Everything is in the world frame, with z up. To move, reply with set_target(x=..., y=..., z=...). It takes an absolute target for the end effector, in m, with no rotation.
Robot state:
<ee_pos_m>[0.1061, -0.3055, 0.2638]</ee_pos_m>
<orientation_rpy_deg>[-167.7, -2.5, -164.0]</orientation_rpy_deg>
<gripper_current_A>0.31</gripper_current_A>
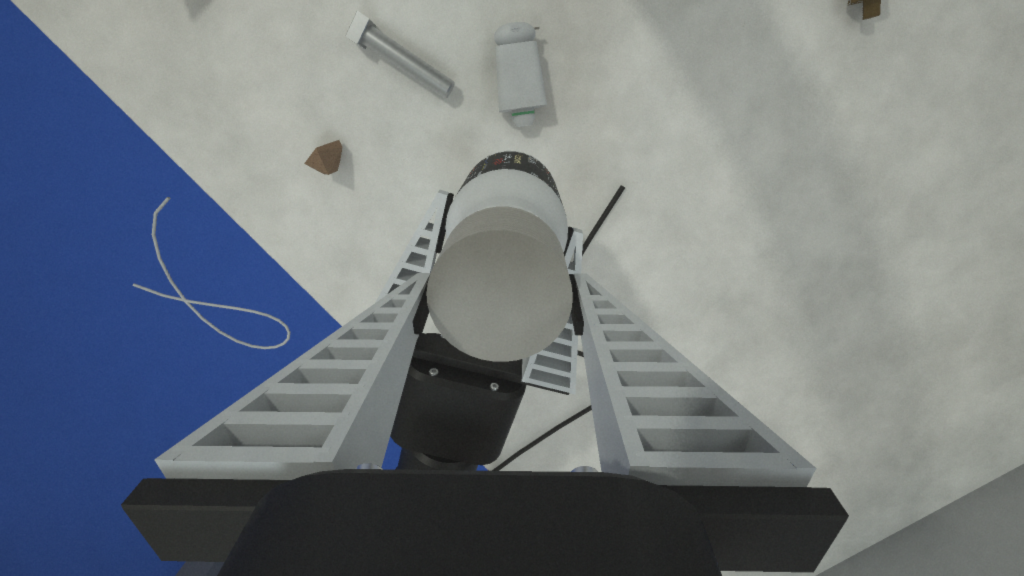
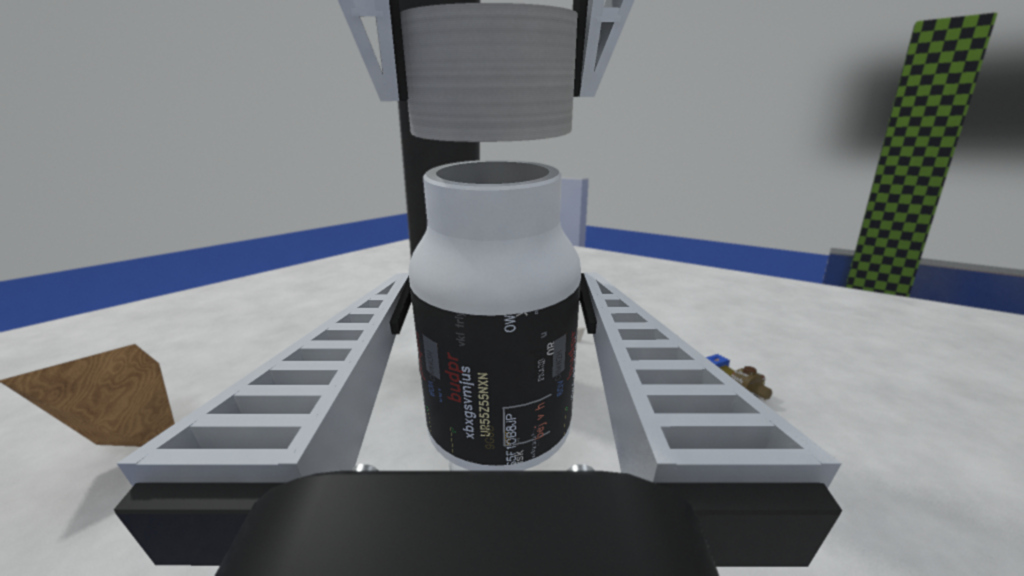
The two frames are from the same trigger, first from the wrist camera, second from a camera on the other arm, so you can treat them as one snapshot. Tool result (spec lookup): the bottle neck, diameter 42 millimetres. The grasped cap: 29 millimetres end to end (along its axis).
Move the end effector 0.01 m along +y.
set_target(x=0.1061, y=-0.2955, z=0.2638)
